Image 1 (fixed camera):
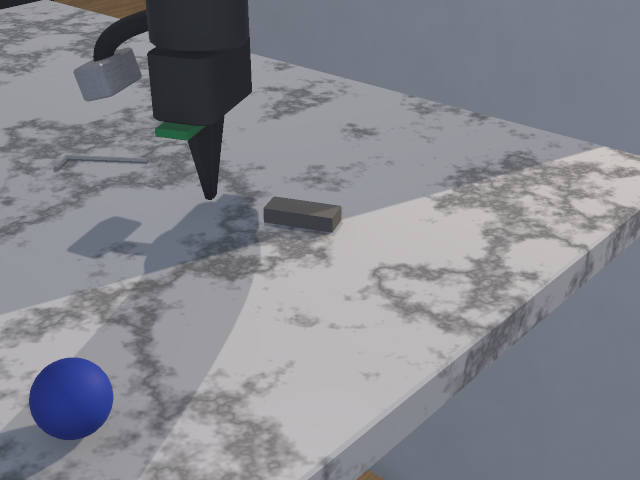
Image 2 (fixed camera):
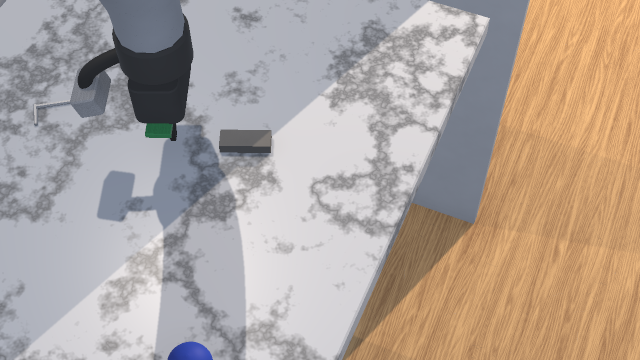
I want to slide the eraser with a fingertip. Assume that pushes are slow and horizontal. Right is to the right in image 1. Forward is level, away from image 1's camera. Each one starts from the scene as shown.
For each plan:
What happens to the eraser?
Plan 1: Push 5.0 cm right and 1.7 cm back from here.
It slides along with almost no turn.
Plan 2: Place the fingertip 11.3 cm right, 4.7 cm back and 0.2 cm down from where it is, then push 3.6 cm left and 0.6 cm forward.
It slides, and turns clockwise by about 10° (seen from above).
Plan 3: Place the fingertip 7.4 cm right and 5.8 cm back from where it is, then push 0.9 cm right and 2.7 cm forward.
It slides, and turns counterclockwise by about 25° (seen from above).
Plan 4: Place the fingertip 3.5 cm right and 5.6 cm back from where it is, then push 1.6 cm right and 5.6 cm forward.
It slides, and turns clockwise by about 50° (seen from above).
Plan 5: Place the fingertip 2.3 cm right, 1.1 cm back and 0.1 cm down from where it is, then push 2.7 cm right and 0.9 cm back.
It slides along with almost no turn.
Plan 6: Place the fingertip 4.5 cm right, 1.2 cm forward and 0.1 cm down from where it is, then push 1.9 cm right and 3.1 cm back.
It slides, and turns counterclockwise by about 20° (seen from above).
